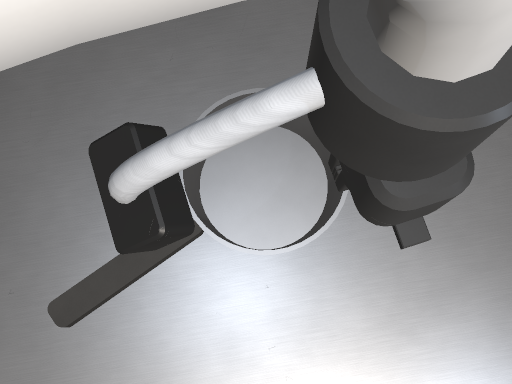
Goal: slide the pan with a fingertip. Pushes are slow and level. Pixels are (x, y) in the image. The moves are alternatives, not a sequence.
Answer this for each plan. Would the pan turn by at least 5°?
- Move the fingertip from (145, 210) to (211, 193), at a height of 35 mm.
No.
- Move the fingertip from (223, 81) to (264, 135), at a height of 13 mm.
Yes.
